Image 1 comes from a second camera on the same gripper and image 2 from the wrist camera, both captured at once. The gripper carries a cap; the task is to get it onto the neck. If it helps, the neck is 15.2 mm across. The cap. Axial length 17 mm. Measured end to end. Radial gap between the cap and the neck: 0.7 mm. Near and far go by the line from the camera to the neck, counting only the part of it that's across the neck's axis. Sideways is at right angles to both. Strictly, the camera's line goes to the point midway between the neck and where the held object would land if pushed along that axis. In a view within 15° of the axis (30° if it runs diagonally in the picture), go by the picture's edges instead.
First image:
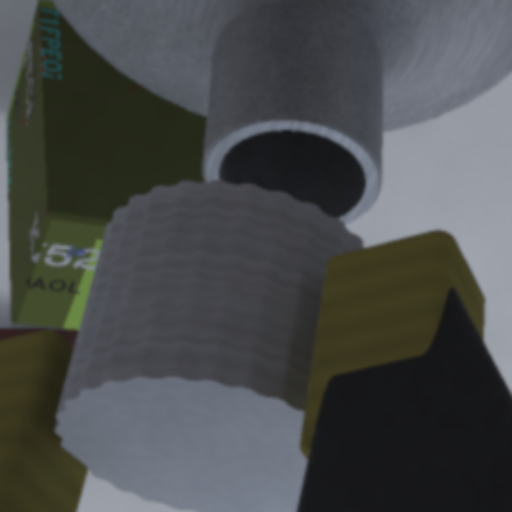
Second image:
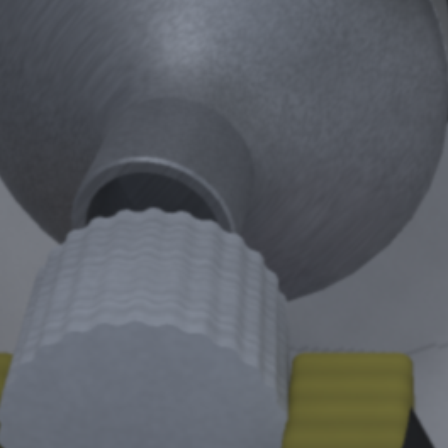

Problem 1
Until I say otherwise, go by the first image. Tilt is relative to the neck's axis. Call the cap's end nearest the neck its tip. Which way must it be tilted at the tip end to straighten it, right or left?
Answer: left

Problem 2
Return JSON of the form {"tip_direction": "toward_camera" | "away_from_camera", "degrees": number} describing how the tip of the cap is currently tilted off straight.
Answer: {"tip_direction": "toward_camera", "degrees": 3}

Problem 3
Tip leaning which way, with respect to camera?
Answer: Toward the camera.

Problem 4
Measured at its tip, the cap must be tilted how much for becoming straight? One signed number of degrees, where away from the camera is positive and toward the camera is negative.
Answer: +3°

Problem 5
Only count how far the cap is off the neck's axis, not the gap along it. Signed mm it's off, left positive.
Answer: 3.5 mm

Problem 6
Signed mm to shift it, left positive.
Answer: -3.5 mm

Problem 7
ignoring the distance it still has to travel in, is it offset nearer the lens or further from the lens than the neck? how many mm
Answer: nearer the lens, 1.2 mm
